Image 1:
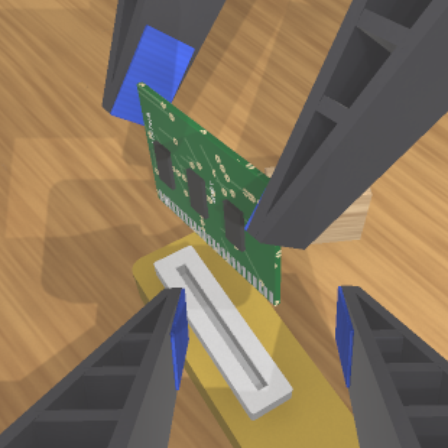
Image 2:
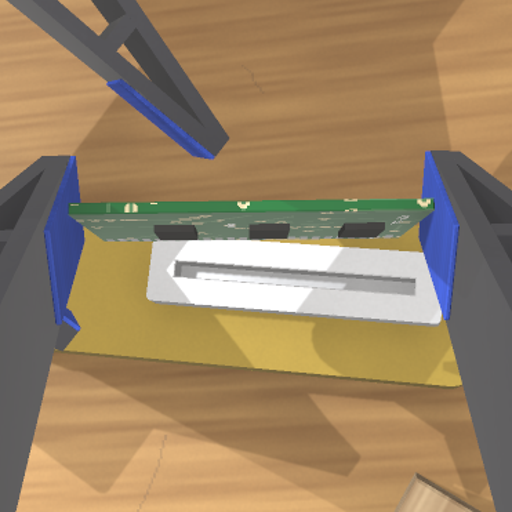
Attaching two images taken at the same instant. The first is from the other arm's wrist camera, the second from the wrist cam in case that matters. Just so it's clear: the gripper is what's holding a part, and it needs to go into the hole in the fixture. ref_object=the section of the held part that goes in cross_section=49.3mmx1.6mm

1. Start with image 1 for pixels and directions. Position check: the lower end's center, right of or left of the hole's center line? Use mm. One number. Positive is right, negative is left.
0.5
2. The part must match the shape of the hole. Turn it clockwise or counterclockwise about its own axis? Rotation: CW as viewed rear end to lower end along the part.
clockwise
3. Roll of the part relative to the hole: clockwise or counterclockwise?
counterclockwise
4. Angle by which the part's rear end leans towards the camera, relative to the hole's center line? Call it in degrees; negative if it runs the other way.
-10
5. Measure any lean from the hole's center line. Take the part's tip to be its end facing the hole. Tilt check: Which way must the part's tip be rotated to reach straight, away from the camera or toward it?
The tip must be rotated 10° away from the camera.
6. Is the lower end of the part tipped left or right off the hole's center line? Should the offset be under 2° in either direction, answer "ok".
ok
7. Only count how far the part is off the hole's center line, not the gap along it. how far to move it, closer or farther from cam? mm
farther, 2.0 mm
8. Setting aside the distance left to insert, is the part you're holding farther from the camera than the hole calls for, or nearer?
Nearer
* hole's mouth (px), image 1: [219, 322]
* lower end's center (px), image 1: [214, 246]
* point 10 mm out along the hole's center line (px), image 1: [217, 306]
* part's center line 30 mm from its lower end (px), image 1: [203, 142]
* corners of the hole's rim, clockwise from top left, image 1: [175, 267], [184, 263], [267, 384], [258, 390]
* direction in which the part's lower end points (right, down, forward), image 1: [0.02, 0.65, 0.76]
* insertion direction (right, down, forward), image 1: [-0.02, 0.51, 0.86]
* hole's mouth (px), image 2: [292, 277]
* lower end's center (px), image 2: [251, 235]
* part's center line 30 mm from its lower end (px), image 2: [251, 209]
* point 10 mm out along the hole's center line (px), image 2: [286, 269]
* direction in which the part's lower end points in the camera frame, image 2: [0.00, 0.17, 0.98]
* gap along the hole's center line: 42.8 mm
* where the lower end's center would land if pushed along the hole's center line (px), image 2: [282, 274]
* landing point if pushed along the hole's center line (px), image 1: [221, 328]
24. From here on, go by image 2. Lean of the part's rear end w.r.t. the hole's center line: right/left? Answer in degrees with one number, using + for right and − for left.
9
